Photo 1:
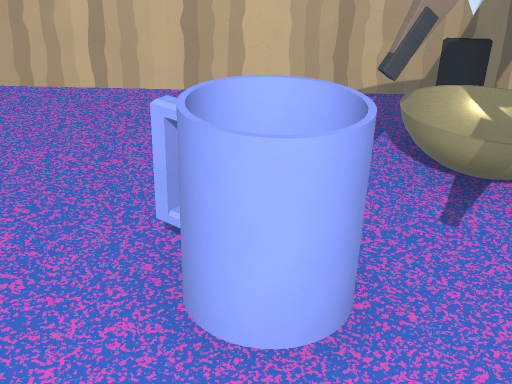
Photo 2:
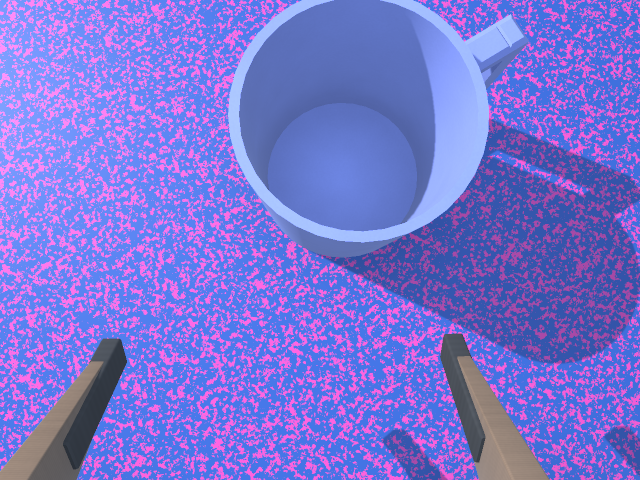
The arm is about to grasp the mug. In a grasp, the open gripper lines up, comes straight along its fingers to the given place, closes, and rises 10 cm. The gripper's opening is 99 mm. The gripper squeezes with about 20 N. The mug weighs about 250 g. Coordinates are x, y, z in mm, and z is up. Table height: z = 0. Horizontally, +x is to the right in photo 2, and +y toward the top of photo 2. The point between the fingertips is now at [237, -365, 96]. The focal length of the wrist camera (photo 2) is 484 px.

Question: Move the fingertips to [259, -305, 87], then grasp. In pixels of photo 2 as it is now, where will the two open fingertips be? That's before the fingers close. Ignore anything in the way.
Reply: [205, 165] and [494, 163]

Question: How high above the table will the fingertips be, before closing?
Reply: 87 mm

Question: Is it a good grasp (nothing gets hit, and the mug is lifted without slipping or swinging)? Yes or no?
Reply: Yes
